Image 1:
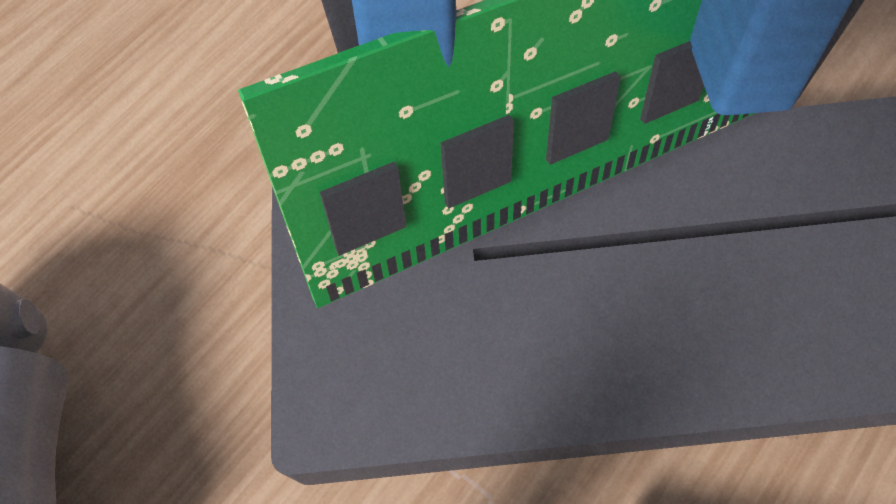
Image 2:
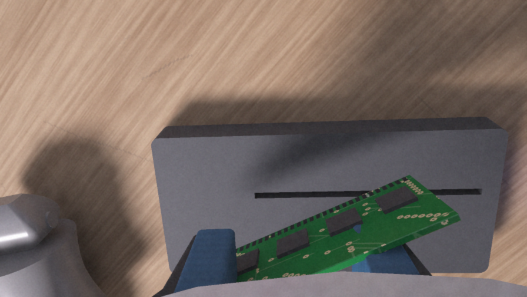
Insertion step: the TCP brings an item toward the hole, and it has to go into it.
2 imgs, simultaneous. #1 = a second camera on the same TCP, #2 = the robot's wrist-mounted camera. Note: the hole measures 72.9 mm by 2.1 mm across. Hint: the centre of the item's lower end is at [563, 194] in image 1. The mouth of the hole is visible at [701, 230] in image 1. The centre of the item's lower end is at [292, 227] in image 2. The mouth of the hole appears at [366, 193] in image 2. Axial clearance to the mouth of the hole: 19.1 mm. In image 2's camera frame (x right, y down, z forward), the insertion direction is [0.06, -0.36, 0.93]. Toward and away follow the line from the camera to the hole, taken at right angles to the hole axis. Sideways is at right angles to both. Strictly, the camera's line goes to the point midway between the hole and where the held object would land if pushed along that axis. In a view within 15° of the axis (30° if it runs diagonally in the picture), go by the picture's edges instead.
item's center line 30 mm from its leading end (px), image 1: [588, 9]
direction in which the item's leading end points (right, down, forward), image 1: [0.04, 0.57, 0.82]
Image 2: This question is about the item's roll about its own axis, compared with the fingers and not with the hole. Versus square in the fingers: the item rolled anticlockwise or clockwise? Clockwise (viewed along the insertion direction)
anticlockwise
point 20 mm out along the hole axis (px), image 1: [739, 167]
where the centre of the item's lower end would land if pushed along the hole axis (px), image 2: [292, 197]
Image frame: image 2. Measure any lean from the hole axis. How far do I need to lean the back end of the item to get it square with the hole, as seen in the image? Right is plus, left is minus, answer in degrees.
-3°
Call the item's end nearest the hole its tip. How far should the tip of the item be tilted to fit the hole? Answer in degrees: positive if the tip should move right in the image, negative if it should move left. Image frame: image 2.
+3°
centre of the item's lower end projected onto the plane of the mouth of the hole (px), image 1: [552, 251]
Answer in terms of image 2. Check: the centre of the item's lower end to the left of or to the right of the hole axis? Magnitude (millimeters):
left, 24 mm
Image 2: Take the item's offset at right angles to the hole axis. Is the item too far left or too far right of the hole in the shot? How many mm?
Left, 24 mm
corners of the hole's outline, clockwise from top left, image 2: [257, 192], [479, 188], [478, 194], [257, 198]
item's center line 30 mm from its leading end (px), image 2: [295, 273]
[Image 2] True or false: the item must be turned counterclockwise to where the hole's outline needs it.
False
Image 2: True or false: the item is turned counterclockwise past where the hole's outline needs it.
True
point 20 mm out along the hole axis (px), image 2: [377, 225]
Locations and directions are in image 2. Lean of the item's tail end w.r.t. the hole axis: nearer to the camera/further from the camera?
nearer
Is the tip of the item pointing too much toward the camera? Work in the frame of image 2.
No
